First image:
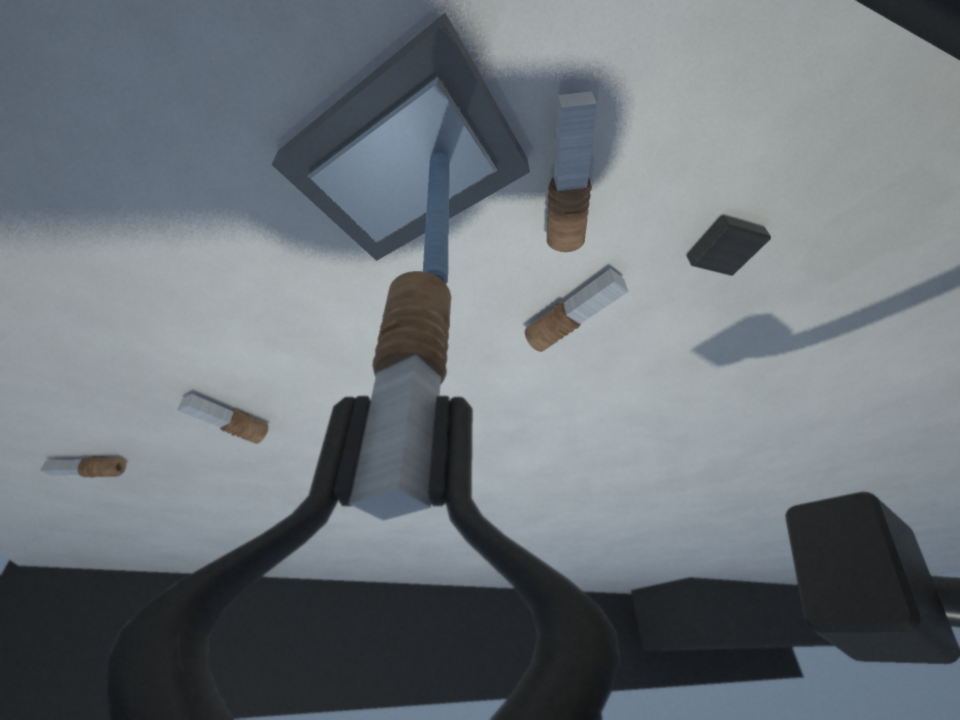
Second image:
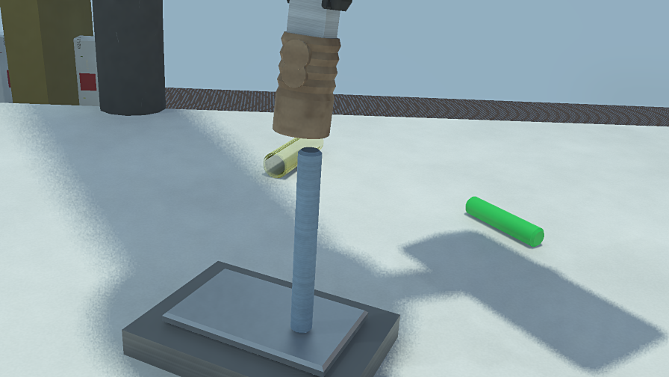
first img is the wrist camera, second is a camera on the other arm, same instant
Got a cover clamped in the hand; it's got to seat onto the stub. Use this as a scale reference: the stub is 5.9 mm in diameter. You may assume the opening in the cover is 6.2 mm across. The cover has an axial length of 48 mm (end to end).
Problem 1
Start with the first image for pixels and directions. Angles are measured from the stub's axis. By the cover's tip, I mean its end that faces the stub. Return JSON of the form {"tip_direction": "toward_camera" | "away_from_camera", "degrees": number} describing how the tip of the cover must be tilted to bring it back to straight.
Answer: {"tip_direction": "toward_camera", "degrees": 5}

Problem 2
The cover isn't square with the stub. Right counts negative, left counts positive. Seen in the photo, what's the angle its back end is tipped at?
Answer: 3°

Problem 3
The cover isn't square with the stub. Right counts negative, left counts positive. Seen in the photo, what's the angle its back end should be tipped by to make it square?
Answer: -3°

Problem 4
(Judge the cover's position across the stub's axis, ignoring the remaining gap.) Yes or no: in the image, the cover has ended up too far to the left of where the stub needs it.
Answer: Yes

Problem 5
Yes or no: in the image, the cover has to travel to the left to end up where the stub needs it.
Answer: No

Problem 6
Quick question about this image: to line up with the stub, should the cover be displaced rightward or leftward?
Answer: It should be displaced rightward.

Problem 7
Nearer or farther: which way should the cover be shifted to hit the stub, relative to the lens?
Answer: Nearer

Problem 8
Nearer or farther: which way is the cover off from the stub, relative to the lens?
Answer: Farther
